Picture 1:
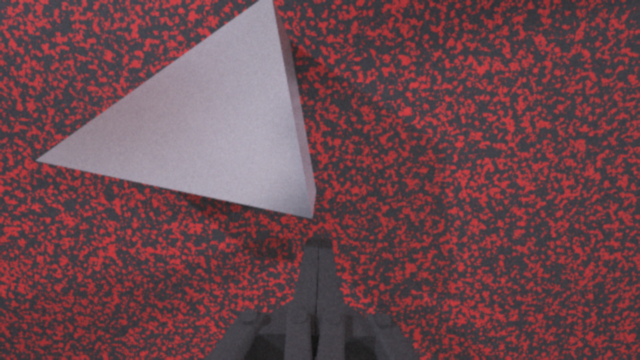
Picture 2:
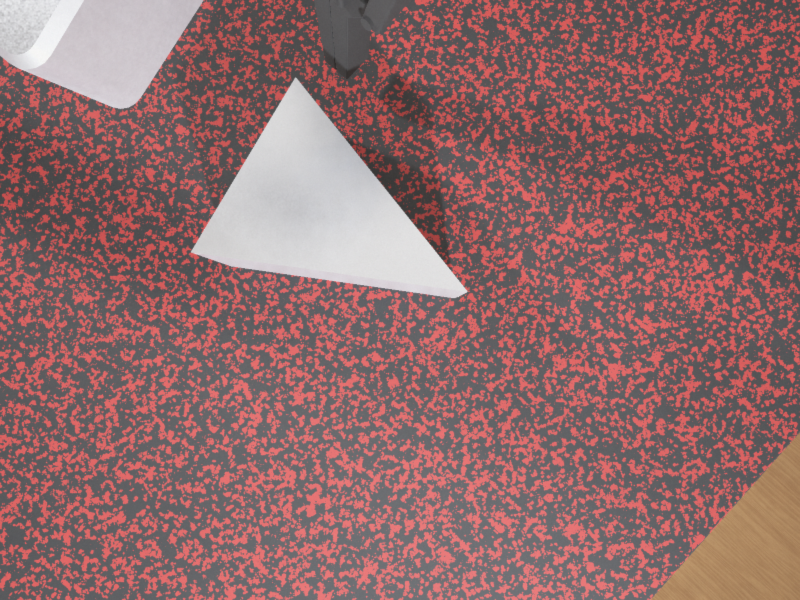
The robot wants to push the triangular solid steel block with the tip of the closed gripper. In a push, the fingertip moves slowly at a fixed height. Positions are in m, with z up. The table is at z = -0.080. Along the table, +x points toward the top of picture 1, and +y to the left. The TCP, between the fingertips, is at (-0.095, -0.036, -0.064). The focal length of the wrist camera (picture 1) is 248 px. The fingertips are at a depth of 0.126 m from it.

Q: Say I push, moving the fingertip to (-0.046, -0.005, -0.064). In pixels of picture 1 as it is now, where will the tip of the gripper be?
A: (252, 154)

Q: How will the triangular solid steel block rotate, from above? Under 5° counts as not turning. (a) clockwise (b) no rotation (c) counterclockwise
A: c

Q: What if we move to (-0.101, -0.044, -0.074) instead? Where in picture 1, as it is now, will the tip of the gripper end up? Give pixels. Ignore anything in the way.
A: (334, 253)
